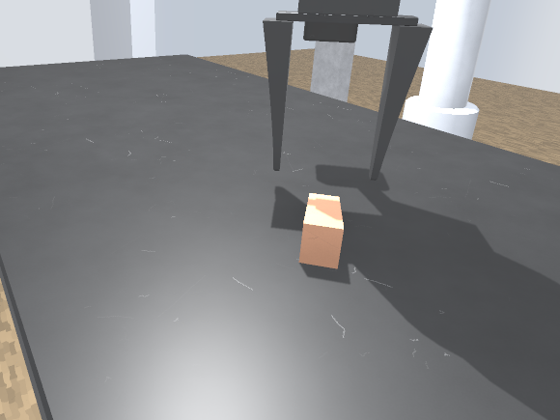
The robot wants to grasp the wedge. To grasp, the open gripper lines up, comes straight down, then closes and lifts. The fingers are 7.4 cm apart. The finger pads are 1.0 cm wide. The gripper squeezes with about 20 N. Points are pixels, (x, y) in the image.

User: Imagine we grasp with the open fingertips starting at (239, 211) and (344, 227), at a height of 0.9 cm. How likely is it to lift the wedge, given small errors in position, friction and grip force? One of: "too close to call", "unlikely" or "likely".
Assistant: likely
